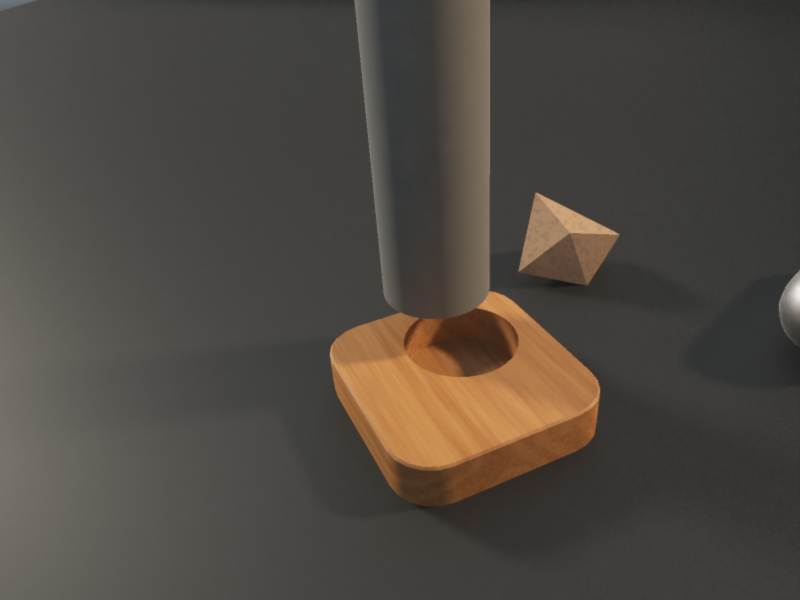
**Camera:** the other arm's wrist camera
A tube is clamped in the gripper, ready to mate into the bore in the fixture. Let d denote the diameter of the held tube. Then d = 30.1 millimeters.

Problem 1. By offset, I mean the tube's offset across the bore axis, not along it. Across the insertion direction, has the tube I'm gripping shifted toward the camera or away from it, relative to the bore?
It has shifted away from the camera.

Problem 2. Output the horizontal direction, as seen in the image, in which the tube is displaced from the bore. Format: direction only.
left

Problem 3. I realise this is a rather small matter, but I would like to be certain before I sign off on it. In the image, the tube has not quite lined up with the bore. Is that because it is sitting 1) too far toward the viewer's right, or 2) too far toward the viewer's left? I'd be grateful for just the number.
2
